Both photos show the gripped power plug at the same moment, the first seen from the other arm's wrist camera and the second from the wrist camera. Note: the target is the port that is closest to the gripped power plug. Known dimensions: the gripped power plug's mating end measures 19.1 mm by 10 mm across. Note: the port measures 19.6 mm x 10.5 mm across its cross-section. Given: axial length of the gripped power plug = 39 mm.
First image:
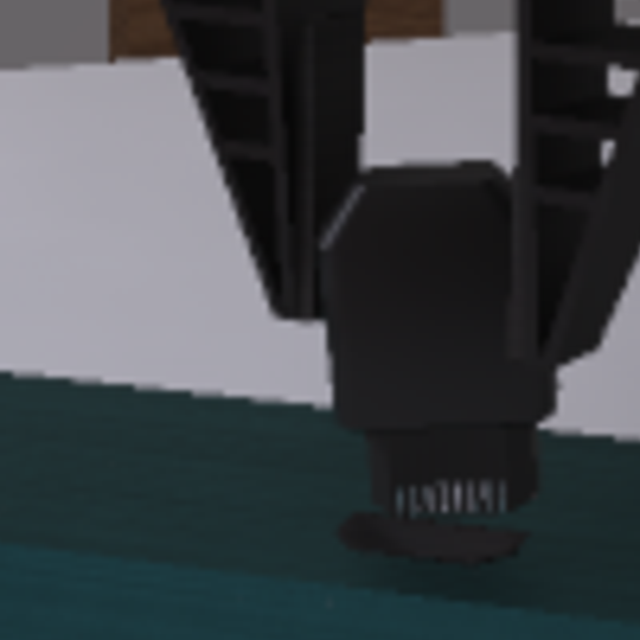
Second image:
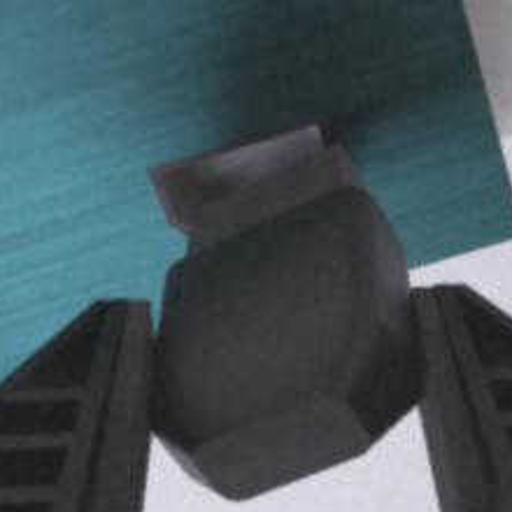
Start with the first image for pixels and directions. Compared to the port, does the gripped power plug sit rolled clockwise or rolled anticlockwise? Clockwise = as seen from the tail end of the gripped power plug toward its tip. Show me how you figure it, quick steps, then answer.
Across its tip, its midline runs from (374, 500) to (539, 494)
Matched to the port, that would run from (377, 493) to (537, 500)
So it's rolled about 11° anticlockwise
Answer: anticlockwise

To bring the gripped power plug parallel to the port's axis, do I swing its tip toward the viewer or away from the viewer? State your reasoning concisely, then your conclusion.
If it were straight, the gripped power plug would be seen about 70° from end-on
It's seen about 65° from end-on
Its tail end leans 70 - 65 = 5° toward the viewer, so its tip points away from the viewer
Answer: toward

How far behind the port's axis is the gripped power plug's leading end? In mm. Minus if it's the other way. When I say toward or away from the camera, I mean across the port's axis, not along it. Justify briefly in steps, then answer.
The first image: tip at (456, 497), port at (427, 539)
The second image: tip at (286, 209), port at (251, 188)
Let g be the gap along the axis, d the offset away from the first image's camera, and s the offset to the right in the first image
s ≈ 3.3 mm
In the first image it looks 4.9 mm out along the axis: 0.93 g + 0.36 d = 4.9
In the second image it looks 2.4 mm out along the axis: 0.41 g - 0.75 d - 0.52 s = 2.4
Solving: g = 6.1 mm, d = -2.2 mm
Answer: -2.2
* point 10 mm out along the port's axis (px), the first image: (428, 458)
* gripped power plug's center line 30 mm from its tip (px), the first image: (433, 250)
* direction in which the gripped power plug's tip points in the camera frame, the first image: [0.09, 0.94, 0.34]
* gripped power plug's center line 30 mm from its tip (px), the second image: (282, 384)
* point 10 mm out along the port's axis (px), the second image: (251, 225)
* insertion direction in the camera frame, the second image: [-0.03, -0.44, 0.90]
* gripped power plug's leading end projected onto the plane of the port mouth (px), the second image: (284, 187)
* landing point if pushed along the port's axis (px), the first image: (455, 547)
